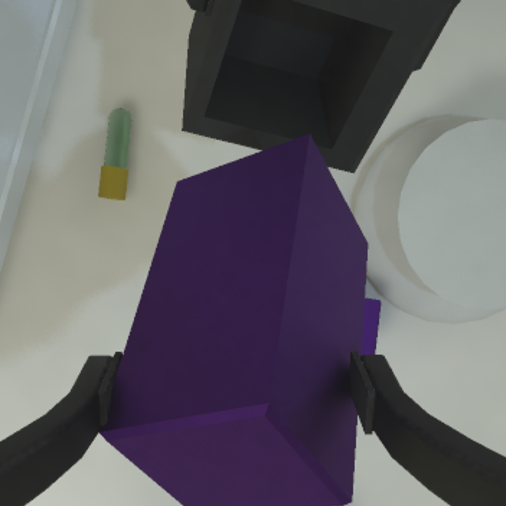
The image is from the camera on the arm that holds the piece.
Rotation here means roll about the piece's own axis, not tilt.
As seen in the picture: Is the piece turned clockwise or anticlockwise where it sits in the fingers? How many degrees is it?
29° anticlockwise
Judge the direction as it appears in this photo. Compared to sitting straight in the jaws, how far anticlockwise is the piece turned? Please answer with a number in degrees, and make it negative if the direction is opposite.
29
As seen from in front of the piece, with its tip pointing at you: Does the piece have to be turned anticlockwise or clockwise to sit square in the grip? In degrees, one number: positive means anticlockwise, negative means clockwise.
29
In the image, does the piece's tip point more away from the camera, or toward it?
Away
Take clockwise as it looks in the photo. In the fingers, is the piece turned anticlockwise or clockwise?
Anticlockwise
